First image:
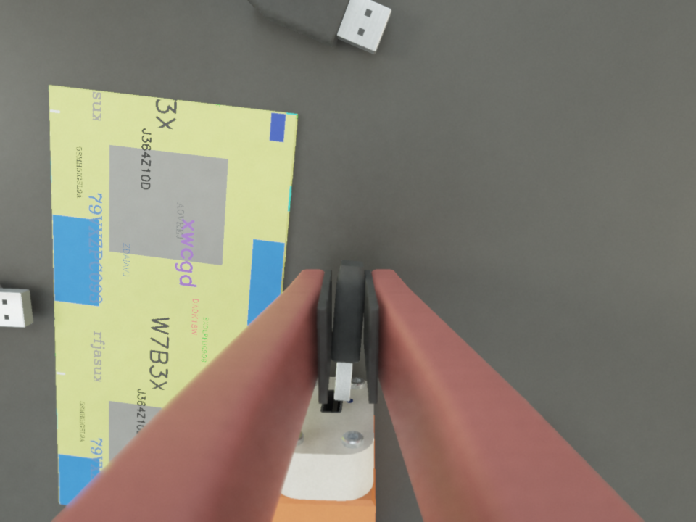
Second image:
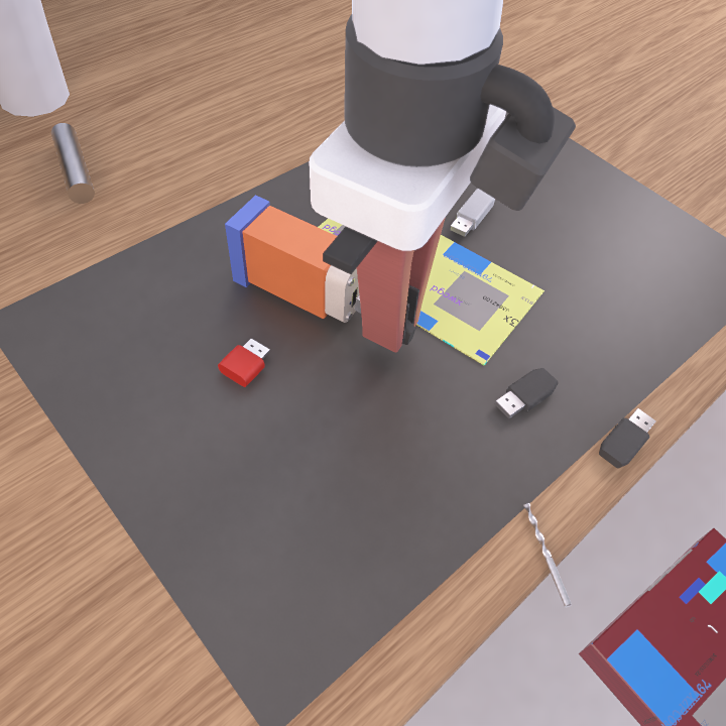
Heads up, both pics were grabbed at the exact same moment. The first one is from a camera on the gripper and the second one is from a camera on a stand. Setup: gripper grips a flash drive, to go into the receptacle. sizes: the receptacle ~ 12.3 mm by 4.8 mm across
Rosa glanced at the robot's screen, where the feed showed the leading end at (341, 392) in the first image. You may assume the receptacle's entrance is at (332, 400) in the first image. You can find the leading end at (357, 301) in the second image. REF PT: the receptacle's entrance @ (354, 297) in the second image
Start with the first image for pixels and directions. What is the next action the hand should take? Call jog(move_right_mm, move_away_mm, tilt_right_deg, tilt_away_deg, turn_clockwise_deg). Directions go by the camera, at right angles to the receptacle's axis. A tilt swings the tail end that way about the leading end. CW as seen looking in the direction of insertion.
jog(-2.8, 1.6, -5, -6, 3)
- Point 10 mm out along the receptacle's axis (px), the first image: (332, 370)
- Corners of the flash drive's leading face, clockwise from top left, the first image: (334, 384), (349, 385), (349, 401), (333, 400)
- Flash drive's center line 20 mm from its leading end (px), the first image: (347, 327)
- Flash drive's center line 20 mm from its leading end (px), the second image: (384, 319)
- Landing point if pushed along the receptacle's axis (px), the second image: (352, 299)
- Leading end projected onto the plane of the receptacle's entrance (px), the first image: (342, 403)
